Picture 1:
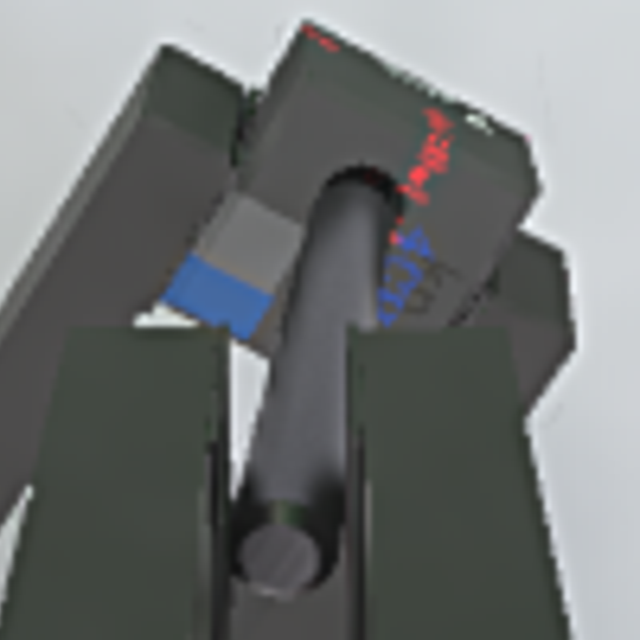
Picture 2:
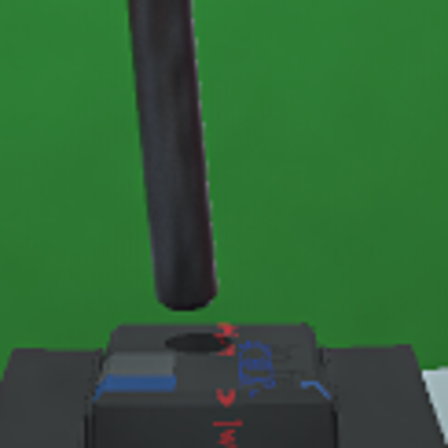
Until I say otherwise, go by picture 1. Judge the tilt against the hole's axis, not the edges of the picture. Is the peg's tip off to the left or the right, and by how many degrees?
The right, 5.1°
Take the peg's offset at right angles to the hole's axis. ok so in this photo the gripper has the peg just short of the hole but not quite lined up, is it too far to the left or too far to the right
too far to the left
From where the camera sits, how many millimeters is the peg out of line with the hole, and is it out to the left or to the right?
1.0 mm, to the left
